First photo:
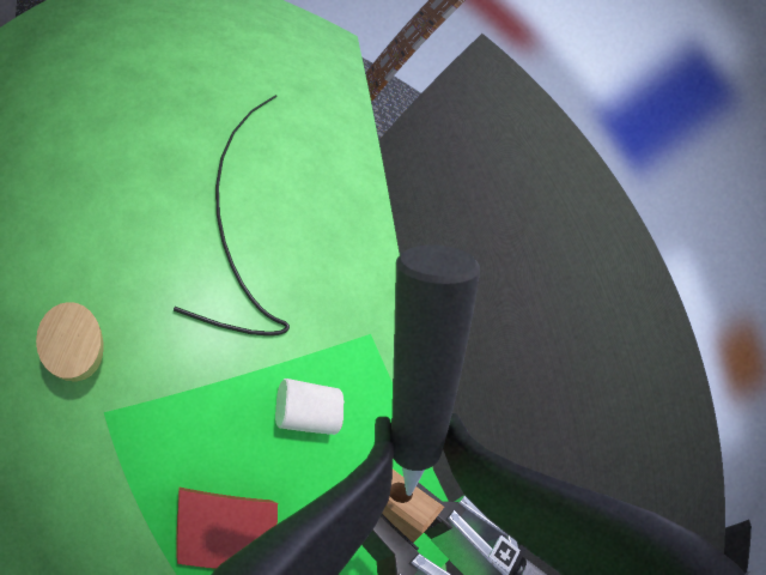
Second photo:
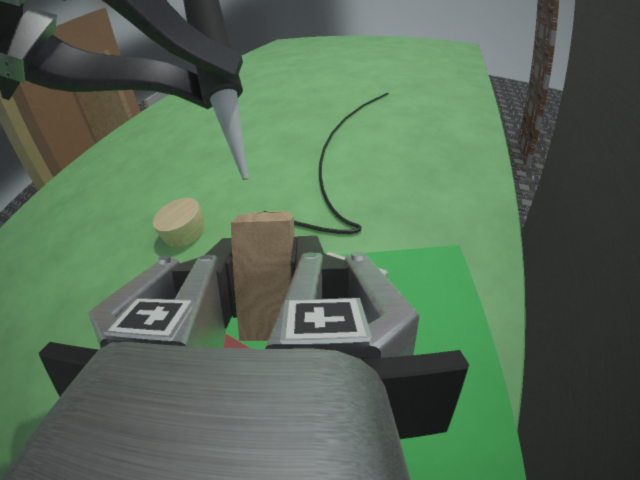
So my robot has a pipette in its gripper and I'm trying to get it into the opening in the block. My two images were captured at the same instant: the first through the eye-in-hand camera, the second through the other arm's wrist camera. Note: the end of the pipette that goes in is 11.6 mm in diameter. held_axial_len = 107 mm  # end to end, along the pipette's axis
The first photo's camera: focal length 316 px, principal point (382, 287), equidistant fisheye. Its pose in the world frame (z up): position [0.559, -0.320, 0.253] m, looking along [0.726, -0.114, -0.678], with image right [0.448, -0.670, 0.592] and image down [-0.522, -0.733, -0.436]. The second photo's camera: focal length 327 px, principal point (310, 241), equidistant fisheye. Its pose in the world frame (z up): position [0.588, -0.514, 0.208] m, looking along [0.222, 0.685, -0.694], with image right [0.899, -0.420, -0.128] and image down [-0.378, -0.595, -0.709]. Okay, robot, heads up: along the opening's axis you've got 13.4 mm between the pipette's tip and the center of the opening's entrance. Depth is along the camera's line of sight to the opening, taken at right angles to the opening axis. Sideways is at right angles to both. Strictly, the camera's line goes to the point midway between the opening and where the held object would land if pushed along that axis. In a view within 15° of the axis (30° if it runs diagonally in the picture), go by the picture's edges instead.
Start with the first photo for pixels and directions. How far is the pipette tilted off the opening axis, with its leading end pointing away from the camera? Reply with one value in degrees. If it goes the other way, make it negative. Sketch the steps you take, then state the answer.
Leading end at (409, 493)
50 mm back along its center line: (419, 430)
If it were straight, that would be at (456, 417)
The difference has a component of 24.0 px toward the camera
At about 1.99 px/mm, that's 24.0 / 1.99 = 12.1 mm
Its tail end leans asin(12.1 / 50) = 14° that way, so its leading end points away from the camera
Final answer: 14
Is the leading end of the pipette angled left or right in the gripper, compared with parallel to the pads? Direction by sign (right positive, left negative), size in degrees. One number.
0
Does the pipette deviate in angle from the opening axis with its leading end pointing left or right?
Right
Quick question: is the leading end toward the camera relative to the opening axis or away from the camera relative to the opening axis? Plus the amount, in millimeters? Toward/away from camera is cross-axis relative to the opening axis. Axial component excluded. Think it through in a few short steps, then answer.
The first photo: leading end at (409, 493), opening at (400, 492)
The second photo: leading end at (245, 179), opening at (265, 212)
Let g be the gap along the axis, d the offset away from the first photo's camera, and s the offset to the right in the first photo
s ≈ 3.5 mm
In the first photo it looks 1.5 mm out along the axis: 0.58 g + 0.81 d - 0.02 s = 1.5
In the second photo it looks 13.3 mm out along the axis: 1.0 g - 0.03 s = 13.3
Solving: g = 13.4 mm, d = -7.7 mm
Final answer: Toward, 7.7 mm
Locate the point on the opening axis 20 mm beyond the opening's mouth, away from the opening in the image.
(414, 470)
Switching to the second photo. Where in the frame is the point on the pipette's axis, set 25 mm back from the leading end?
(230, 122)
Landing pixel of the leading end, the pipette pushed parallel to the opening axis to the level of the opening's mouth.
(246, 213)
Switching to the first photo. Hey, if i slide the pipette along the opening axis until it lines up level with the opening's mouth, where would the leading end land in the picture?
(399, 507)
